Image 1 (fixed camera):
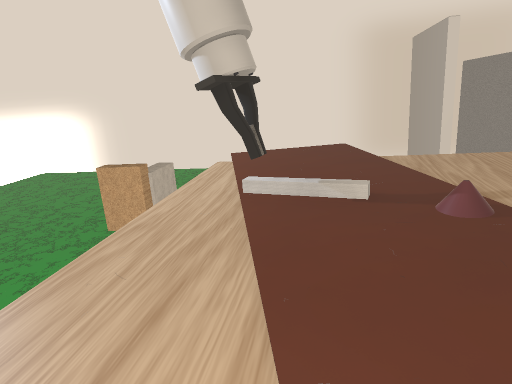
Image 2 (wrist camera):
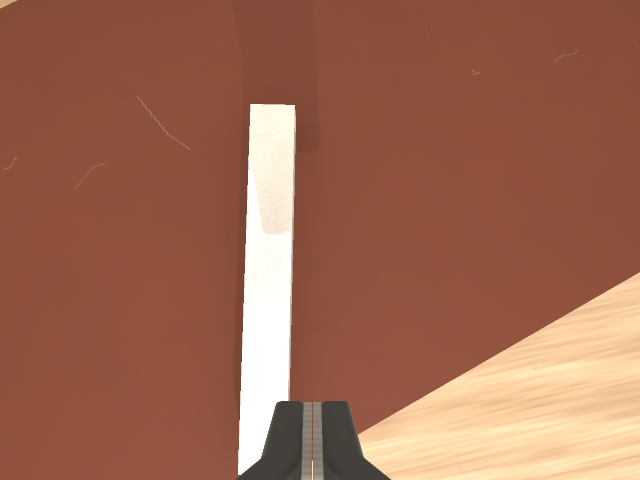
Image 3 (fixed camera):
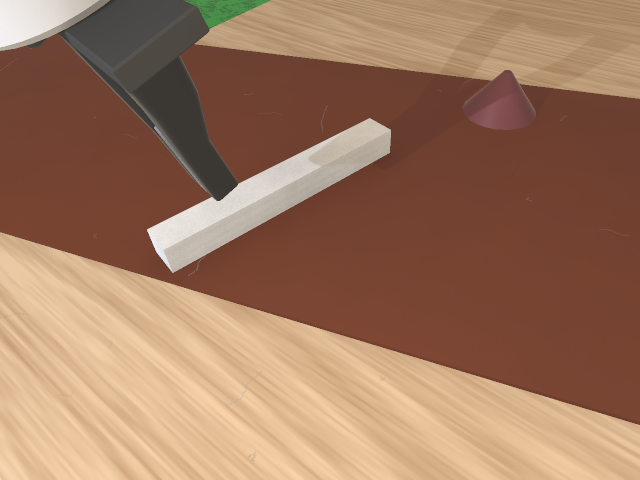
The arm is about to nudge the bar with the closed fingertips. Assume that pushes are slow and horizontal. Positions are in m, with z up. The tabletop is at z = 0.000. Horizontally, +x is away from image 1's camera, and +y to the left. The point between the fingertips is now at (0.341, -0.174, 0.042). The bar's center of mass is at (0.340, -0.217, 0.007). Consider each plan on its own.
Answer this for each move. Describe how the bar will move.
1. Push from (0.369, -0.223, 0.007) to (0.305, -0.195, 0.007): It slides, and turns counterclockwise by about 45° (seen from above).
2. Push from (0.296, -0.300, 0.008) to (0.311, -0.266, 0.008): It slides along with almost no turn.
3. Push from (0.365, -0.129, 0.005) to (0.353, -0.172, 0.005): It slides along with almost no turn.
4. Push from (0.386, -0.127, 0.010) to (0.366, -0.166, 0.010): It slides along with almost no turn.
